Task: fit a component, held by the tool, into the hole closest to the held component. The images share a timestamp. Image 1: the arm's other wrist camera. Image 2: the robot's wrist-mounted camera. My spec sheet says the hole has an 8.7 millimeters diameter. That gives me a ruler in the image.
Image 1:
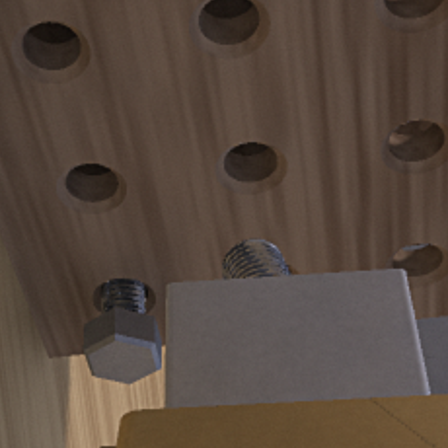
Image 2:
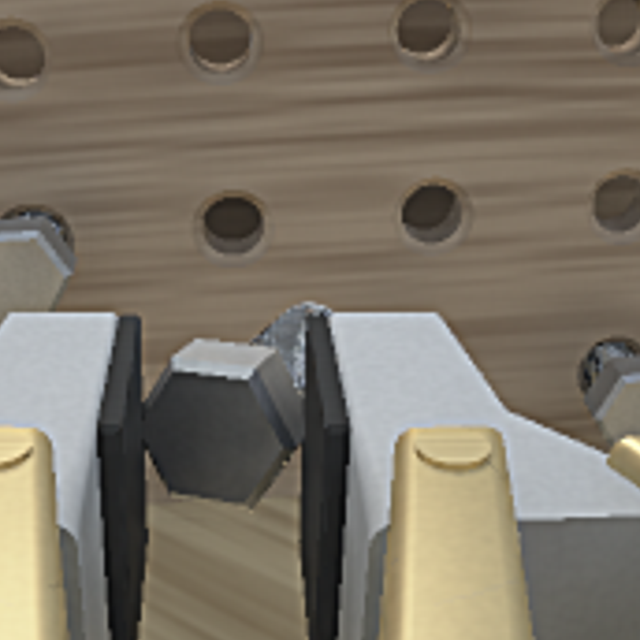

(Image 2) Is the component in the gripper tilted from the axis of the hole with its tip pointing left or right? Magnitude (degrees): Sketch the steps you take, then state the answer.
Tip at (312, 337)
30 mm back along its center line: (218, 428)
If it were straight, that would be at (336, 483)
The difference has a component of 112.3 px left
At about 12.01 px/mm, that's 112.3 / 12.01 = 9.4 mm
Its tail end leans asin(9.4 / 30) = 18° that way, so its tip points right
Answer: 18° right
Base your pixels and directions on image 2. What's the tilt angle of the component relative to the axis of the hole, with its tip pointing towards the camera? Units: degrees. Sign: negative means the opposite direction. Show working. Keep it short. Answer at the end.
Tip at (312, 337)
30 mm back along its center line: (218, 428)
If it were straight, that would be at (336, 483)
The difference has a component of 54.2 px towards the camera
At about 10.37 px/mm, that's 54.2 / 10.37 = 5.2 mm
Its tail end leans asin(5.2 / 30) = 10° that way, so its tip points away from the camera
Answer: -10
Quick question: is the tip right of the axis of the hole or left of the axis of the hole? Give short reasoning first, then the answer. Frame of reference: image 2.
Tip at (312, 337), hole at (233, 229)
Gap along the axis ≈ 38.3 mm
Pushed straight in, it lands at (292, 224)
Its miss has a component of 59.5 px right
Scale that way ≈ 7.26 px/mm
Offset = 59.5 / 7.26 = 8.2 mm
Answer: Right
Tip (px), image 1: (251, 265)
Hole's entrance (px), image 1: (229, 26)
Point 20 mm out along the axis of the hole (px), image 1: (235, 119)
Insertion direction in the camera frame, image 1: [0.02, -0.76, 0.65]
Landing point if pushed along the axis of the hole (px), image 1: (237, 71)
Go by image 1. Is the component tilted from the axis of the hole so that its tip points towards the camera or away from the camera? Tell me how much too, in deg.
19° away
